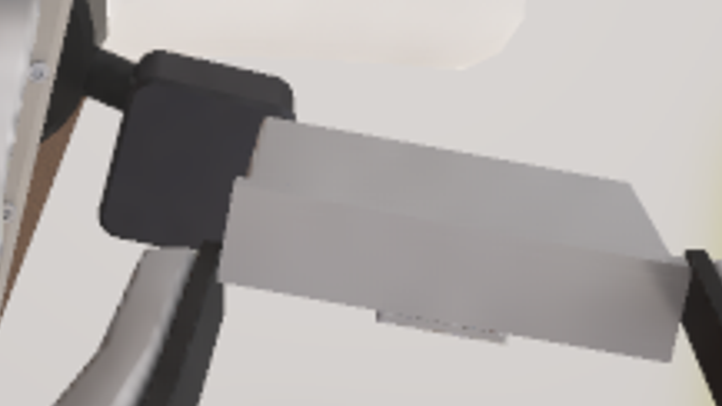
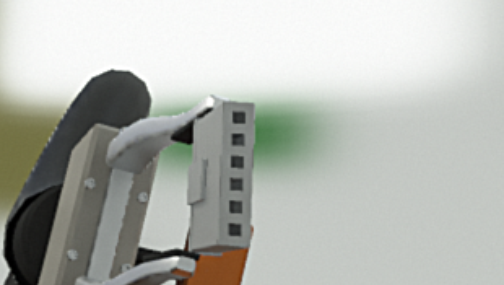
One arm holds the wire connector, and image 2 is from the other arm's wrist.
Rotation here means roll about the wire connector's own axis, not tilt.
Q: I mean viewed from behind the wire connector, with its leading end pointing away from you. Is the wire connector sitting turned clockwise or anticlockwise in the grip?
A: Clockwise
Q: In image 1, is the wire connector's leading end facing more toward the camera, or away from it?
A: Away
